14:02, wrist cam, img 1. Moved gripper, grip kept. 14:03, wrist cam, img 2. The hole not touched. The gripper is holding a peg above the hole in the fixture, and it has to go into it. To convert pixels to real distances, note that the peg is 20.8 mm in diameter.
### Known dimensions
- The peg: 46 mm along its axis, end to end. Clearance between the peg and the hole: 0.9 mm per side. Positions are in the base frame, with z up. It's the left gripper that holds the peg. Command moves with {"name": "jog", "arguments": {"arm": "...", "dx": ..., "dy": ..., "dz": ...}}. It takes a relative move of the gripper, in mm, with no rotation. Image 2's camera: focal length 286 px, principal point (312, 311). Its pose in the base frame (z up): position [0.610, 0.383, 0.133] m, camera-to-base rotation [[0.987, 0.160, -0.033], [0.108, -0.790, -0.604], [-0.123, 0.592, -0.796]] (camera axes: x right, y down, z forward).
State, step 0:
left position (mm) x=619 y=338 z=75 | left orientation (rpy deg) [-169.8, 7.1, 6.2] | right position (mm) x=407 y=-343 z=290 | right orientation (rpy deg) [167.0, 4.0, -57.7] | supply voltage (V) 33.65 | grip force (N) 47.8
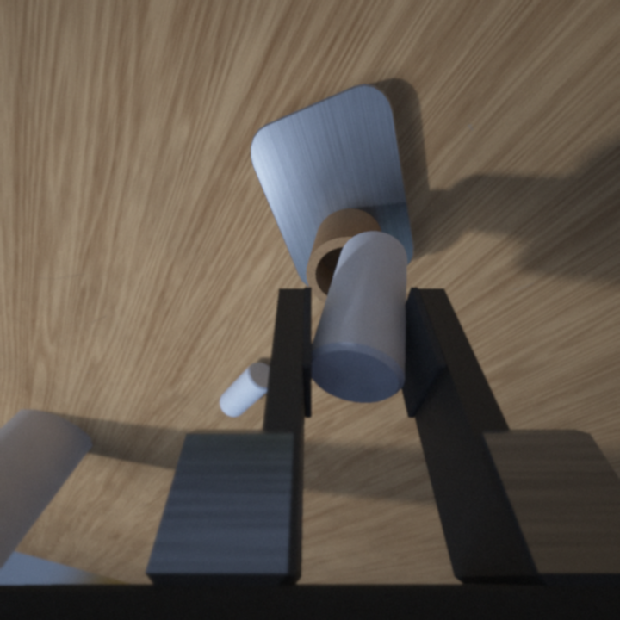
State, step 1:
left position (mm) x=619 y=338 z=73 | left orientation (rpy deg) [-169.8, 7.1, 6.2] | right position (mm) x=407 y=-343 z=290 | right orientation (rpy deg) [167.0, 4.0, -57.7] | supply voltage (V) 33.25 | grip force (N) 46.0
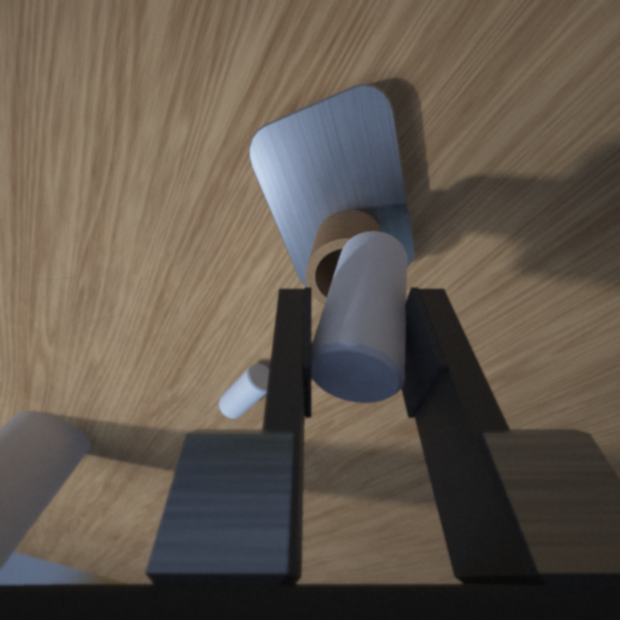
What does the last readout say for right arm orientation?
[167.0, 4.0, -57.7]
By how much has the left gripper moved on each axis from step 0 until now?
x=0 y=0 z=-2
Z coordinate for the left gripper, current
73
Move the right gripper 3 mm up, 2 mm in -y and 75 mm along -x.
{"name": "jog", "arguments": {"arm": "right", "dx": -75, "dy": -2, "dz": 3}}
